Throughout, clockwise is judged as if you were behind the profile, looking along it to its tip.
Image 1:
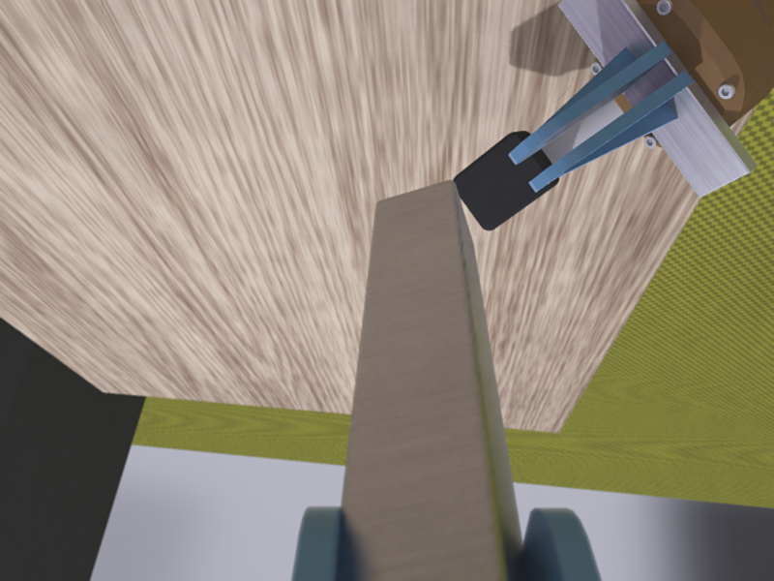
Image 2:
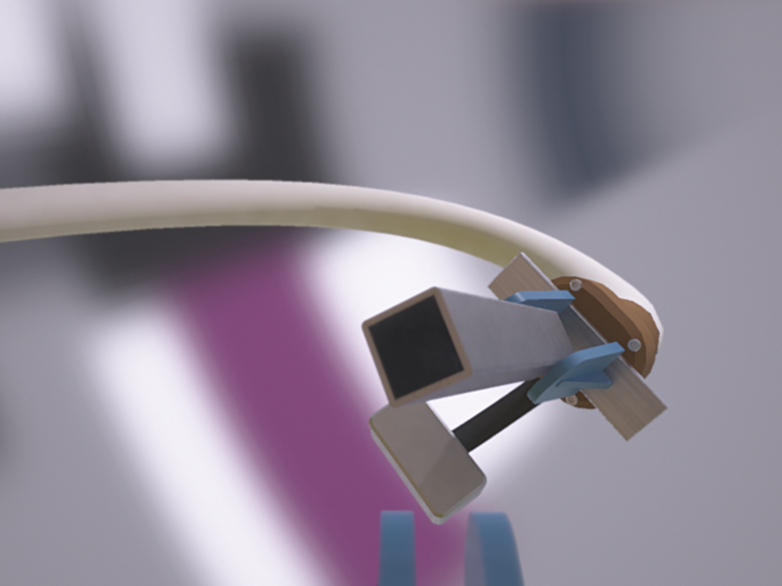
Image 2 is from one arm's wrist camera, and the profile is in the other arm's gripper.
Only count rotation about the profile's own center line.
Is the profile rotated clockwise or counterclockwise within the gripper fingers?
counterclockwise
